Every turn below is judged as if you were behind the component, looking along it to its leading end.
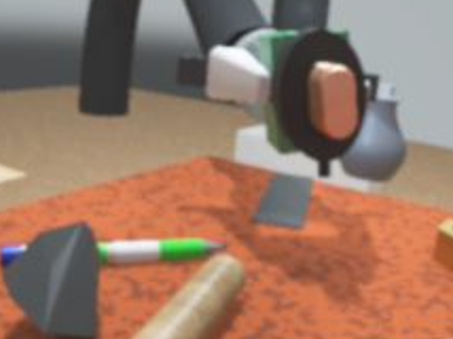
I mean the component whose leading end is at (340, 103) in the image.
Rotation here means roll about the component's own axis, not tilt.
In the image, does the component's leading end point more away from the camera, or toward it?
Toward

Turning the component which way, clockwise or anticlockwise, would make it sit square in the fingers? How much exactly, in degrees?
Anticlockwise, 11°

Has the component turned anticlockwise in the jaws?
No
